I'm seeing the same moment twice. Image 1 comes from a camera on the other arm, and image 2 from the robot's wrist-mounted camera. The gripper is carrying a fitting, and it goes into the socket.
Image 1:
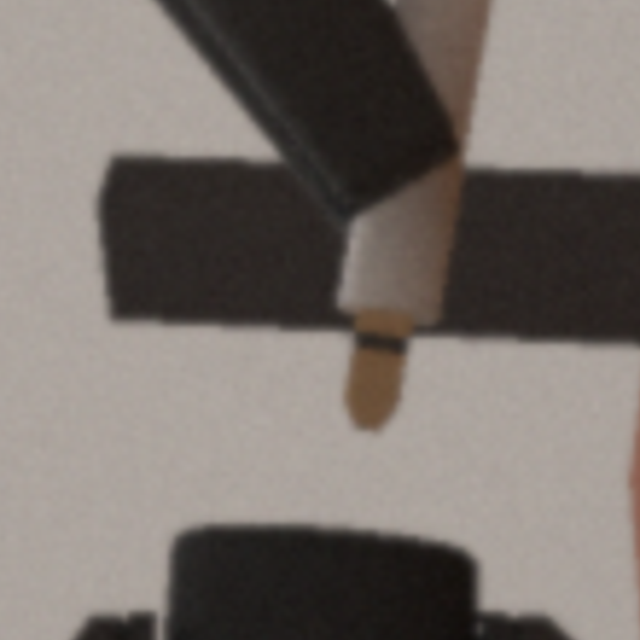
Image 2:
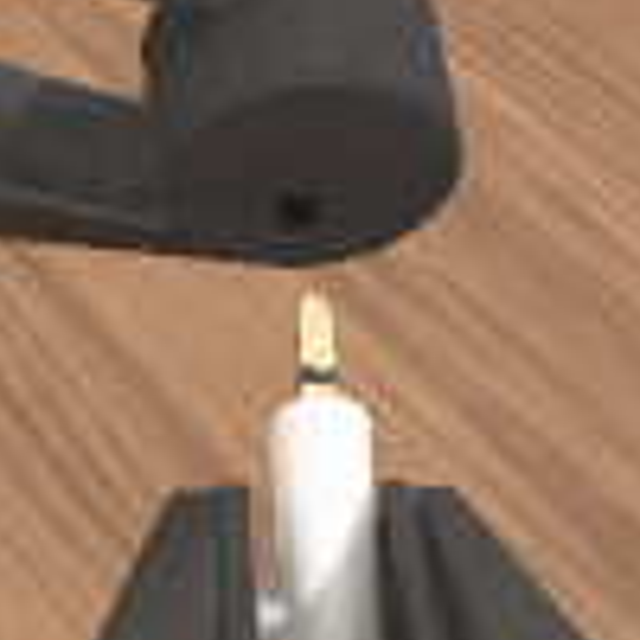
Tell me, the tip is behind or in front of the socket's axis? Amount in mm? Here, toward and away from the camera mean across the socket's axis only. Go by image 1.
Behind, 0.1 mm
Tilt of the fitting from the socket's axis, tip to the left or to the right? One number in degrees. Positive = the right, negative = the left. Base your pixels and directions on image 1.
-7
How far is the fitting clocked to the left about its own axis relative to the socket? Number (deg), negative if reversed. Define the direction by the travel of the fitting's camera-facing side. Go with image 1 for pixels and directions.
0
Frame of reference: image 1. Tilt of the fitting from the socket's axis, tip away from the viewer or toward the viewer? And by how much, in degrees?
Away, 4 degrees
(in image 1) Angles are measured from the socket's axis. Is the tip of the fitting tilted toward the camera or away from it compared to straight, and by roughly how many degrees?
Away from the camera, 4°
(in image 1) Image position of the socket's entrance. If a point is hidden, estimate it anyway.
[378, 546]
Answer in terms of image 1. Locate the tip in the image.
[366, 430]
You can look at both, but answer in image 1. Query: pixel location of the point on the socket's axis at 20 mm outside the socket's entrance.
[389, 323]
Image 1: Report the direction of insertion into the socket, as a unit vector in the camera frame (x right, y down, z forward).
[-0.08, 0.96, -0.28]
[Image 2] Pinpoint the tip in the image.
[312, 301]
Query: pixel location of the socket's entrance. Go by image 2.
[298, 215]
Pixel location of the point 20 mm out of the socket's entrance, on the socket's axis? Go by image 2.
[325, 414]
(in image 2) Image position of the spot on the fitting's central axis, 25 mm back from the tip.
[329, 598]
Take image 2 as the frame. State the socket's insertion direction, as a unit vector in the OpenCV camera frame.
[-0.06, -0.75, 0.66]
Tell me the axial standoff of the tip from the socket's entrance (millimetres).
10.2 mm
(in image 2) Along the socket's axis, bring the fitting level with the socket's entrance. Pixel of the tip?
[299, 204]
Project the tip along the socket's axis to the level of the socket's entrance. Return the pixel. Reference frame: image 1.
[360, 545]
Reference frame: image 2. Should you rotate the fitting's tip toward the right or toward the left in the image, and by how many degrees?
Toward the left, 4°
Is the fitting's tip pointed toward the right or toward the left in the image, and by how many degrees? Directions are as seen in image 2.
Toward the right, 4°
